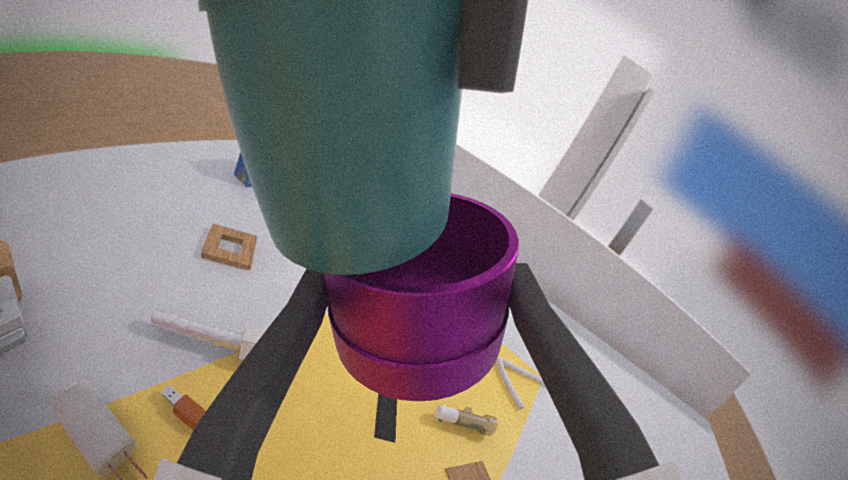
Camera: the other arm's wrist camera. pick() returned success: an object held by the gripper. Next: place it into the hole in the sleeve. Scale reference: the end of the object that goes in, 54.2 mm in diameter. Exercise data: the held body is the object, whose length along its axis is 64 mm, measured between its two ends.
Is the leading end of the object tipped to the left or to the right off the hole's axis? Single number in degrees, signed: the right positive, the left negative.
1
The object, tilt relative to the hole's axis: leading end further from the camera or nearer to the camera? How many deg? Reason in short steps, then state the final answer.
If it were straight, the object would be seen about 64° from end-on
It's seen about 55° from end-on
Its rear end leans 64 - 55 = 9° nearer to the camera, so its leading end points further from the camera
=> further, 9°
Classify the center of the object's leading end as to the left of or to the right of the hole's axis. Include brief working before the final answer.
Leading end at (357, 208), hole at (419, 228)
Gap along the axis ≈ 8.4 mm
Pushed straight in, it lands at (359, 233)
Its miss has a component of 59.7 px to the left
Scale that way ≈ 3.19 px/mm
Offset = 59.7 / 3.19 = 18.7 mm
=> left
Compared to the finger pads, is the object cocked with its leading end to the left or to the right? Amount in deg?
left, 5°
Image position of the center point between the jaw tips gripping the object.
(350, 82)
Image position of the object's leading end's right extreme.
(446, 204)
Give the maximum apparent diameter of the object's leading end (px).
178 px
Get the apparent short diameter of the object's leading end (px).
106 px
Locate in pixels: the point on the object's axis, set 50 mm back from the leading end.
(341, 36)
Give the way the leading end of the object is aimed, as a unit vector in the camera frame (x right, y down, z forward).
[-0.02, 0.76, 0.65]
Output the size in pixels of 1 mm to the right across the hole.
3.1
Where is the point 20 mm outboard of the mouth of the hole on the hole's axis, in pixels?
(419, 168)
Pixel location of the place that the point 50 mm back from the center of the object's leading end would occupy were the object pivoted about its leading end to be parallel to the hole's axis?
(348, 35)
